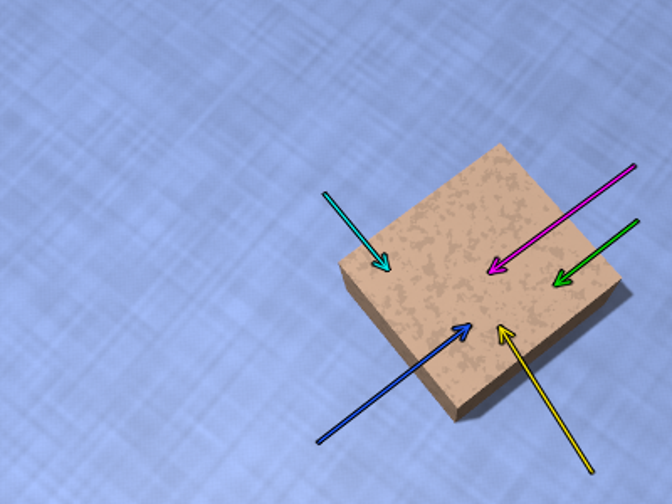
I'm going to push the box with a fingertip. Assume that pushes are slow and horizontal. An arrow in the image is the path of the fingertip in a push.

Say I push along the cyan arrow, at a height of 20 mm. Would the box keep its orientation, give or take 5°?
No
